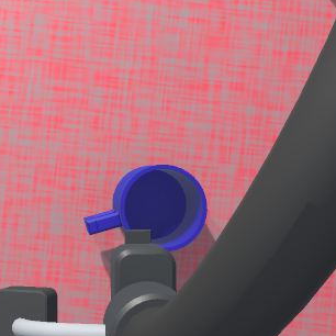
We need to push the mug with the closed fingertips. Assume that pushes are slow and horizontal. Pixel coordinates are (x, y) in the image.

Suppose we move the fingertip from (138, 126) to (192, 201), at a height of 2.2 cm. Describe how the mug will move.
It slides, and turns clockwise by about 70° (seen from above).
